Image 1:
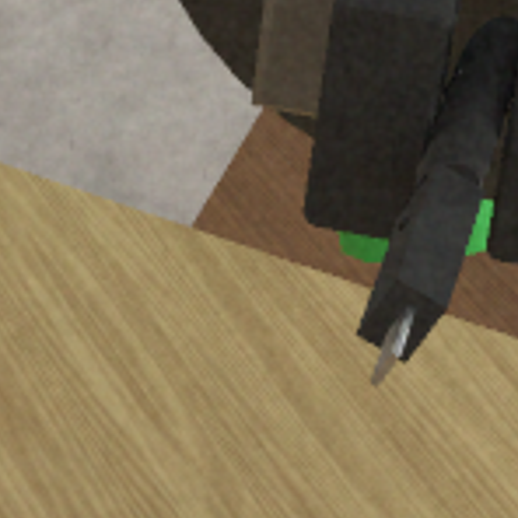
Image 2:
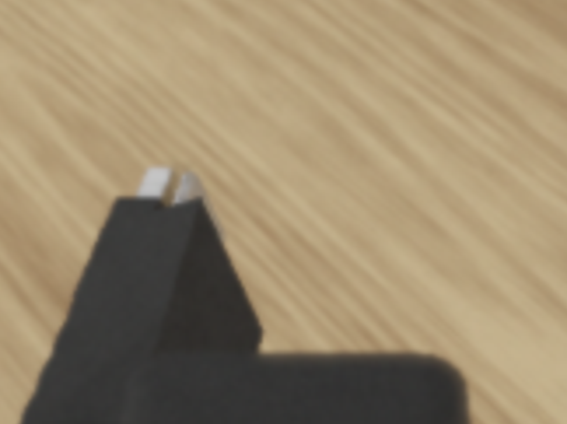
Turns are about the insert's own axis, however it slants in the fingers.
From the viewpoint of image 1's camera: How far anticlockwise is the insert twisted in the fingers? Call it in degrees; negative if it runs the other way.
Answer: -21.3

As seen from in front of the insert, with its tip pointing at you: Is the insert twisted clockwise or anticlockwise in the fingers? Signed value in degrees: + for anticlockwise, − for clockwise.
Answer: -21.3

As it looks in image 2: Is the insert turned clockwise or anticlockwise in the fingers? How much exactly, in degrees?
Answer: 21.3 degrees anticlockwise
